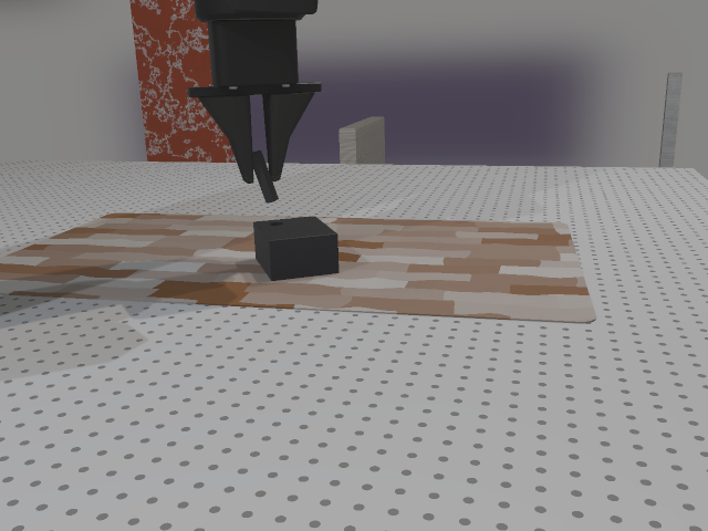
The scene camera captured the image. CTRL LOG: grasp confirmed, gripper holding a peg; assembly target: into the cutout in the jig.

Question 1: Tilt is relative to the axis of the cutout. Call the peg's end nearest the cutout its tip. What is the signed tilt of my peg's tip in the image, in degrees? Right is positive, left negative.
16°

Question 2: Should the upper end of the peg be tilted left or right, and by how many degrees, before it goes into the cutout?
Right, 16 degrees

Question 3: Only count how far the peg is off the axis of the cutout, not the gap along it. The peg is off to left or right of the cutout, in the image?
Left

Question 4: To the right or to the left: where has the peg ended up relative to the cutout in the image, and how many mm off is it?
To the left, 2.0 mm
